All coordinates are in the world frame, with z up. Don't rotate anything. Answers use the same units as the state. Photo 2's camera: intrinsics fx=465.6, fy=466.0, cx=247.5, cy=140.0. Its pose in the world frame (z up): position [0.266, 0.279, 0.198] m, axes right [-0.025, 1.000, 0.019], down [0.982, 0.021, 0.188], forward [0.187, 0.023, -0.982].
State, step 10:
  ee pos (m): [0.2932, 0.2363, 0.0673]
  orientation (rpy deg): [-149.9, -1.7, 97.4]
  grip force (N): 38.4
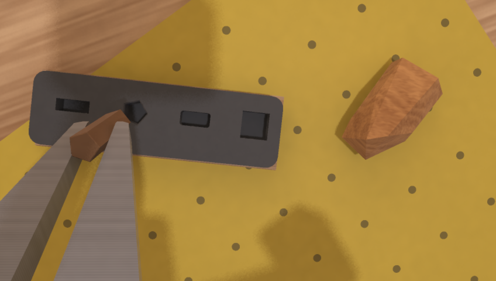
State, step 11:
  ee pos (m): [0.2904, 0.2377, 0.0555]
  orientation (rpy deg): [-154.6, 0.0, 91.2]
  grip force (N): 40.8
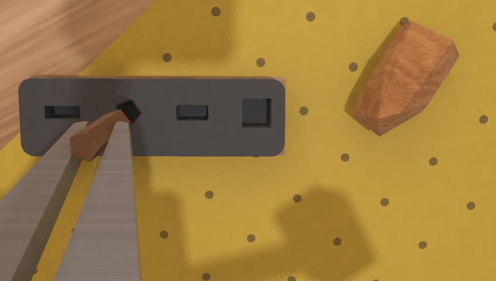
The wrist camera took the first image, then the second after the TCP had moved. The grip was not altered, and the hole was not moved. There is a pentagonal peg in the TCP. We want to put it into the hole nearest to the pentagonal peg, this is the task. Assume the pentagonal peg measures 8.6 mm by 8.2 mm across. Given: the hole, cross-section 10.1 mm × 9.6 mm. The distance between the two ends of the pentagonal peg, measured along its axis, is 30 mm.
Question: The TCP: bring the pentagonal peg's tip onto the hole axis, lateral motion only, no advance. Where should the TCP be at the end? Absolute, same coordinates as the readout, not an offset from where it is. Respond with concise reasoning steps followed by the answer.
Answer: Now at [0.2904, 0.2377, 0.0555]
Move by [-0.0014, -0.0040, -0.0001]
x: 0.2904 - 0.0014 = 0.2890
y: 0.2377 - 0.0040 = 0.2337
z: 0.0555 - 0.0001 = 0.0554
So: [0.2890, 0.2337, 0.0554]
